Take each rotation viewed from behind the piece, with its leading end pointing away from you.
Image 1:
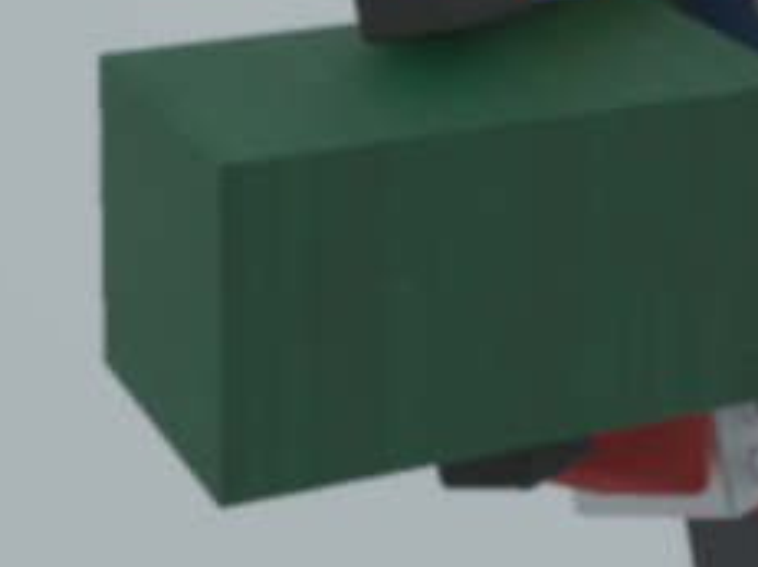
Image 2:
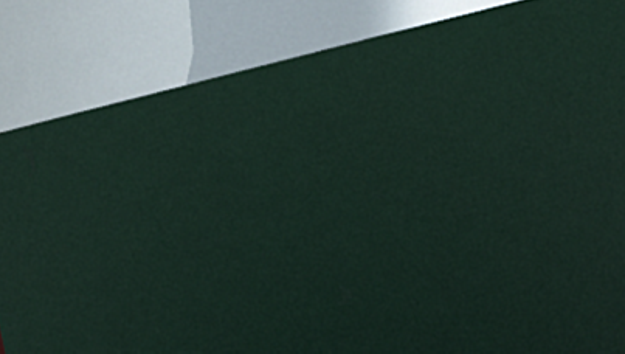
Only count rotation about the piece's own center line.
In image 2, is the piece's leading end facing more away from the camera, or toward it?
Away

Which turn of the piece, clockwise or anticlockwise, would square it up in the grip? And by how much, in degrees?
17 degrees clockwise

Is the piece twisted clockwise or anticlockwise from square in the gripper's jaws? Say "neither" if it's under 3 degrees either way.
Anticlockwise
